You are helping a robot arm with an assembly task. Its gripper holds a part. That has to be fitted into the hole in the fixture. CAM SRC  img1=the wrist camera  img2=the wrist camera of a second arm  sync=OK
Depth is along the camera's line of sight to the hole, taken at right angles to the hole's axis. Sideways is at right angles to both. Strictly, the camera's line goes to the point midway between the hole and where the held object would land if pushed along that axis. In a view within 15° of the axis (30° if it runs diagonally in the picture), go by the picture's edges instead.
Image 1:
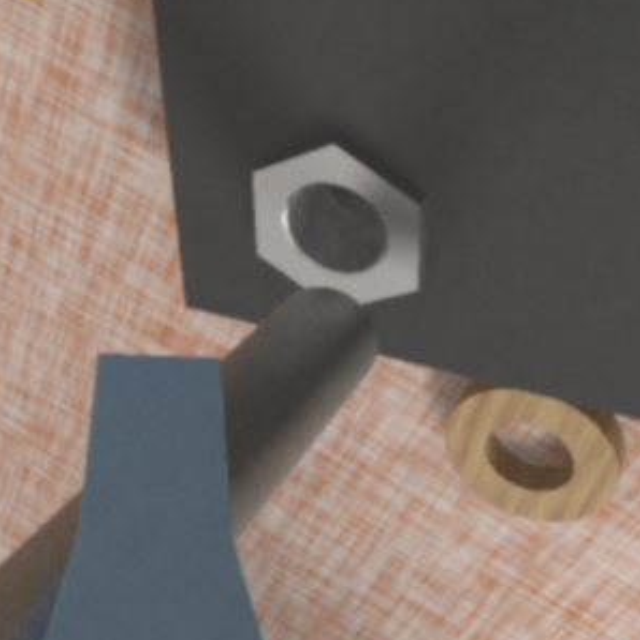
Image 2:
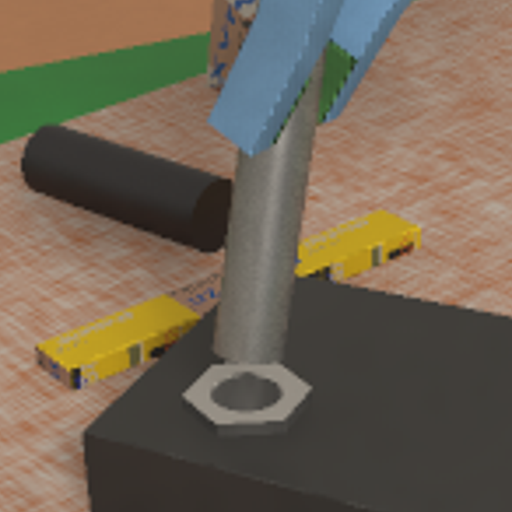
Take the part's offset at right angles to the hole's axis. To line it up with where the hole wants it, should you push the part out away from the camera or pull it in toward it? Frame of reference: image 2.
Push out
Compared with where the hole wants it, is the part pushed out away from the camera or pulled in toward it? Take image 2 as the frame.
Pulled in
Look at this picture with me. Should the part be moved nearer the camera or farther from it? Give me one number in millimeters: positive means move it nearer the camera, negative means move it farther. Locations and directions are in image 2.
-8 mm
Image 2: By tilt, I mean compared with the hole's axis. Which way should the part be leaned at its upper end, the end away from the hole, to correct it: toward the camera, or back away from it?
Toward the camera
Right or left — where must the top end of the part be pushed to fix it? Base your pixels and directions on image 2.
It must be pushed to the left.
